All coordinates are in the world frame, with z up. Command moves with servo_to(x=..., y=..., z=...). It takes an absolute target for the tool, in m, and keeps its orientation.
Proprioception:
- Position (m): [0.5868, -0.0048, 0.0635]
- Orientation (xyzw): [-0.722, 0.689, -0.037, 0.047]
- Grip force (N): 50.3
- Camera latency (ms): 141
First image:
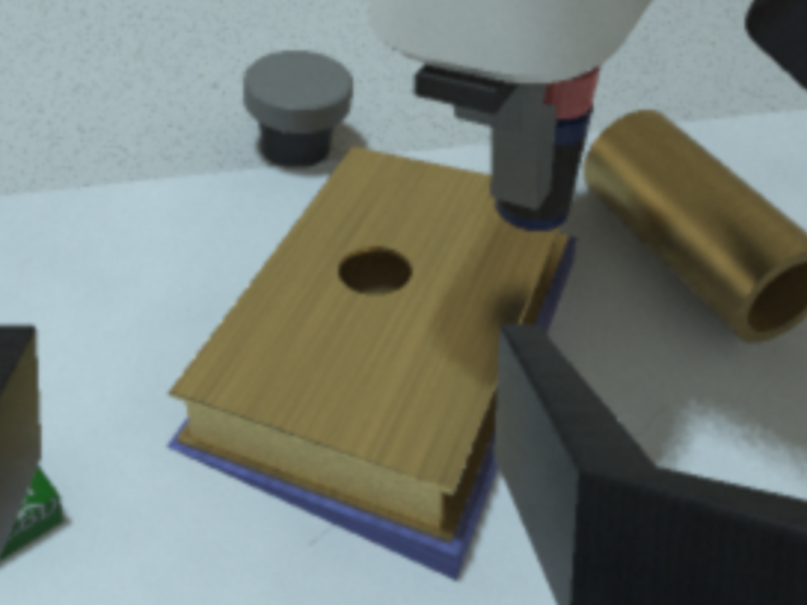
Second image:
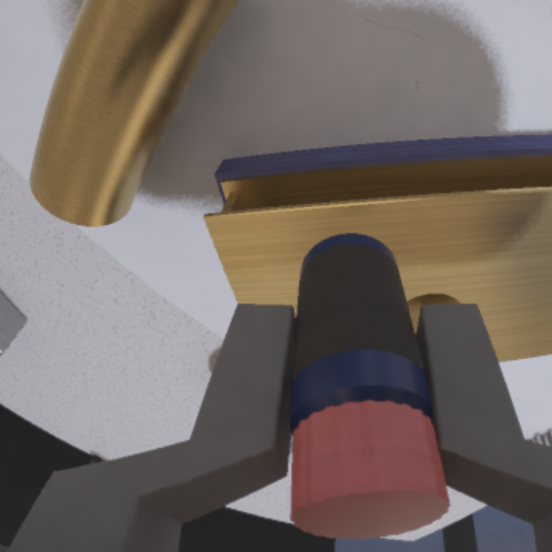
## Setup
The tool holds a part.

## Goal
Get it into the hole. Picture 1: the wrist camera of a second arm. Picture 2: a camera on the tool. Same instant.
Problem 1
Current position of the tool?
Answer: [0.5868, -0.0048, 0.0635]
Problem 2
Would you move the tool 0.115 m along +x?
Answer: servo_to(x=0.7018, y=-0.0048, z=0.0635)
